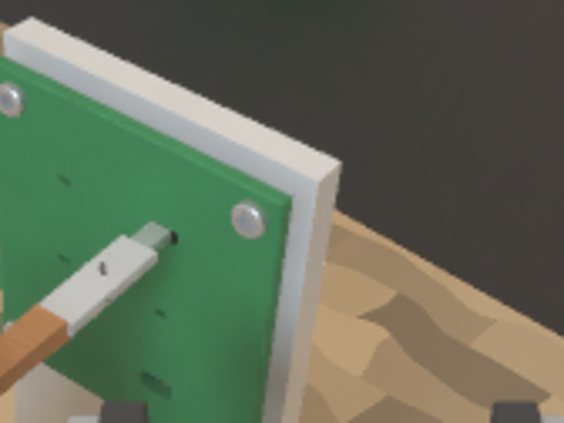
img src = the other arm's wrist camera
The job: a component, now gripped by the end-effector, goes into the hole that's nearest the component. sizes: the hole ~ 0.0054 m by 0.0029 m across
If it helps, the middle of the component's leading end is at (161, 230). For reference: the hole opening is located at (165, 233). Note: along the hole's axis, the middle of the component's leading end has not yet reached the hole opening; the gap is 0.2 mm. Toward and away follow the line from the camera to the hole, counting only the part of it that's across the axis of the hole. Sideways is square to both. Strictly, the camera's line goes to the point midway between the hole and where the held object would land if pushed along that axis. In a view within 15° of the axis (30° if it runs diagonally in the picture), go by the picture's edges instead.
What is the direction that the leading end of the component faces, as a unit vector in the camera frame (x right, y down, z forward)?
[0.55, -0.50, 0.67]
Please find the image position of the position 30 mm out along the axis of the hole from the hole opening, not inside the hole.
(47, 323)
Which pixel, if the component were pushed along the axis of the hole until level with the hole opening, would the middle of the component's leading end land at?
(162, 229)
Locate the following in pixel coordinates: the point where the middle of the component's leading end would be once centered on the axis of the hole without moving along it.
(164, 234)
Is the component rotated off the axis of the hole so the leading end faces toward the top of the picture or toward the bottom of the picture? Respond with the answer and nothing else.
Up
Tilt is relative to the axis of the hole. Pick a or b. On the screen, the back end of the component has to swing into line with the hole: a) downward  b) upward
b
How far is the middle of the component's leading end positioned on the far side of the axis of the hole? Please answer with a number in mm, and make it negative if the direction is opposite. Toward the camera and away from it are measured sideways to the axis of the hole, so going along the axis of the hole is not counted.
0
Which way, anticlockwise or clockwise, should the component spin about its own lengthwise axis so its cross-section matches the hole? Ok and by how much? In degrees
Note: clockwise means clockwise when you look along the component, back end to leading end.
Can't tell exactly from this view: probably between 21° clockwise and 25° anticlockwise. I'd look again from closer, or from another side.
